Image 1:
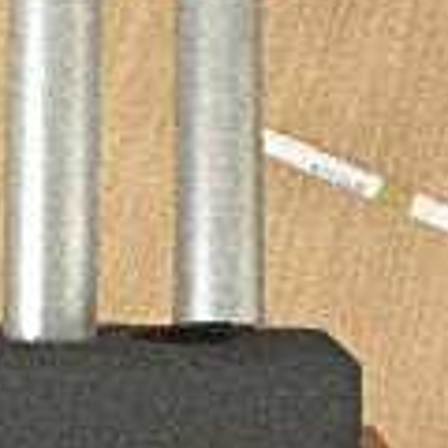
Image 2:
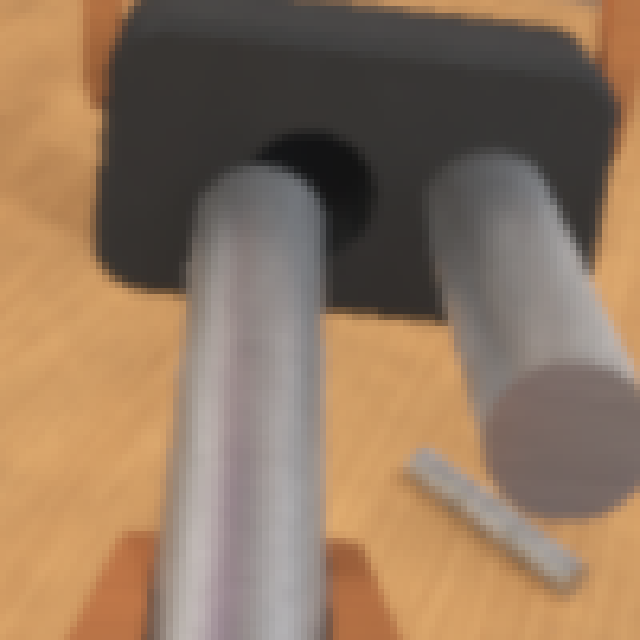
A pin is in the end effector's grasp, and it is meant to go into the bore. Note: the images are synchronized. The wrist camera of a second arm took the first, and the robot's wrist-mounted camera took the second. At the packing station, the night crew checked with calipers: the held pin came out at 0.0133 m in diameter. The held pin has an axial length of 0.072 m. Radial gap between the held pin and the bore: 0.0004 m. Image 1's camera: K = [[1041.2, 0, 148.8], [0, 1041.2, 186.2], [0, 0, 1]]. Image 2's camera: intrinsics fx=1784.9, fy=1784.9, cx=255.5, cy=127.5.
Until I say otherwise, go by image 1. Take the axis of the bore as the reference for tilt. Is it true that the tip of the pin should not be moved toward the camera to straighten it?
Yes
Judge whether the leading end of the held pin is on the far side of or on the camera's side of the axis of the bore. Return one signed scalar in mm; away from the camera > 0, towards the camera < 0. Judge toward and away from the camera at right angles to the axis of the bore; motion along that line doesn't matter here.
3.5
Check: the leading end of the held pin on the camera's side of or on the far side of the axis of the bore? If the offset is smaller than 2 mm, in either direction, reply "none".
Far side
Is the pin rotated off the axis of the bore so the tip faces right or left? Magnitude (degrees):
0.8 degrees right
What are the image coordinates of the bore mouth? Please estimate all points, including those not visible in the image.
(185,336)
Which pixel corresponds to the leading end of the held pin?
(218,324)
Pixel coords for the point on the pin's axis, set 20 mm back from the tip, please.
(218,185)
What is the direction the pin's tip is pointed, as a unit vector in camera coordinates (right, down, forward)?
[-0.01, 0.98, -0.18]
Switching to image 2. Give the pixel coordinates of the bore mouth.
(309,195)
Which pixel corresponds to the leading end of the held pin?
(259,223)
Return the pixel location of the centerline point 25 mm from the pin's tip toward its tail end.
(252,356)
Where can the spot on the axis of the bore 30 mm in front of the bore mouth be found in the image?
(314,298)
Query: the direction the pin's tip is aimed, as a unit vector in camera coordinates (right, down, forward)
[0.03, -0.44, 0.90]
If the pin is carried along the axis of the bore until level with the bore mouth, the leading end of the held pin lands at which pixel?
(259,219)
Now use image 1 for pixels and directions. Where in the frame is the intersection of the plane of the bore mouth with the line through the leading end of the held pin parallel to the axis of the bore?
(218,333)
